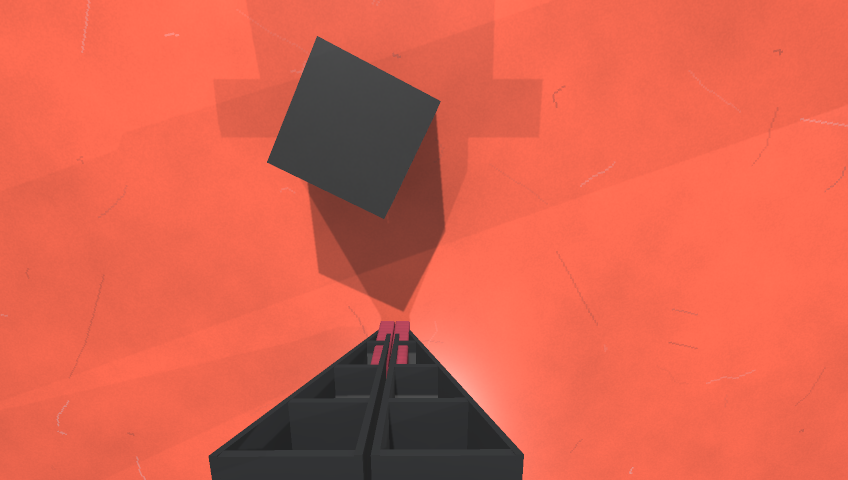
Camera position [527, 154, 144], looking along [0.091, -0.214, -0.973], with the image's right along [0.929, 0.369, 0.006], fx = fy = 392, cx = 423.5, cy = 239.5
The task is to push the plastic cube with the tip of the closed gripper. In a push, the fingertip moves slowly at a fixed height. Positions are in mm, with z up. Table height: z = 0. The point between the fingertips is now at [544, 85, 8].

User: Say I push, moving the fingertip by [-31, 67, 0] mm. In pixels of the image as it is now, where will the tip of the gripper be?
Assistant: [380, 137]

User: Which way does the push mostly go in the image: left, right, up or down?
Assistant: up

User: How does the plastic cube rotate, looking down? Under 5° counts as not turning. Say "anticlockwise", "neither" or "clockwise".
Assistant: anticlockwise

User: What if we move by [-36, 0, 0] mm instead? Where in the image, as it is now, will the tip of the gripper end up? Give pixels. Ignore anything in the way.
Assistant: [304, 305]

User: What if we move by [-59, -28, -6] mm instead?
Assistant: [230, 342]

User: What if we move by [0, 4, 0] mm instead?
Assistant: [399, 328]
